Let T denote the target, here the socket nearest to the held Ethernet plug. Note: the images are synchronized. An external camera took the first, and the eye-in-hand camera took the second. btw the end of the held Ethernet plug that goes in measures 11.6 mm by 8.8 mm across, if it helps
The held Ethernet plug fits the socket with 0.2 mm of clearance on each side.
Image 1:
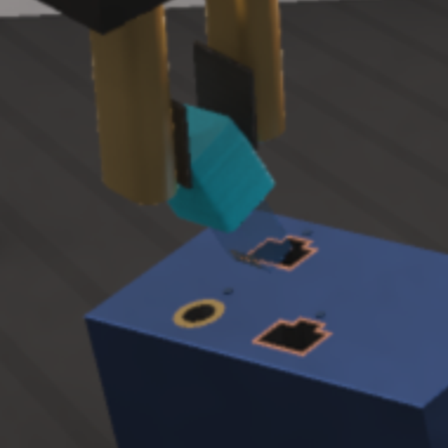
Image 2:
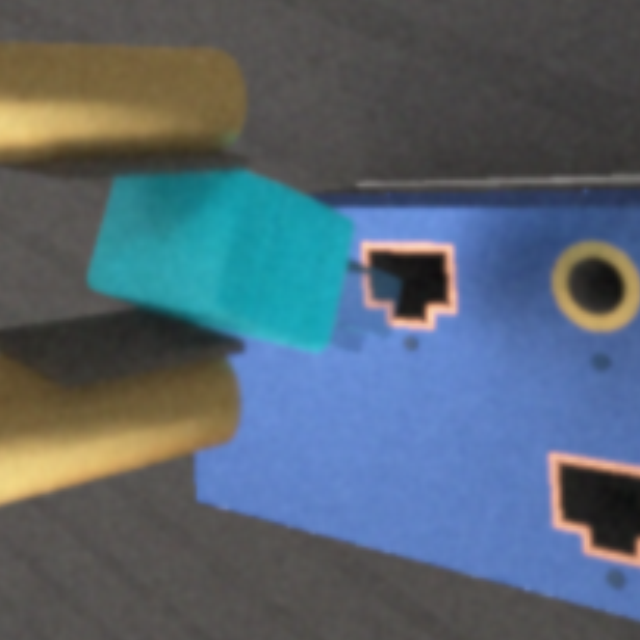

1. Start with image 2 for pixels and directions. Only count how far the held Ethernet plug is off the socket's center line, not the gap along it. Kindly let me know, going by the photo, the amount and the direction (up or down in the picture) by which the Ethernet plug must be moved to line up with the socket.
Up, 1.4 mm

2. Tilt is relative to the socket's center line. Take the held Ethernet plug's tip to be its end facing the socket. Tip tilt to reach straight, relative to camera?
8° toward the camera.

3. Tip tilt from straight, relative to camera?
8° away from the camera.

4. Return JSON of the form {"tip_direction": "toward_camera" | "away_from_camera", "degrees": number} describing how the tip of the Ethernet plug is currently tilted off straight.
{"tip_direction": "away_from_camera", "degrees": 8}

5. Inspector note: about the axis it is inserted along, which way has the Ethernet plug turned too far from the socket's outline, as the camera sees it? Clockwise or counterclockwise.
clockwise

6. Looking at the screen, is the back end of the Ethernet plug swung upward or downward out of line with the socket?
upward

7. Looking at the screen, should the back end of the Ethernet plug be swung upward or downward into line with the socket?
downward

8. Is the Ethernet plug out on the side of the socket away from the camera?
No
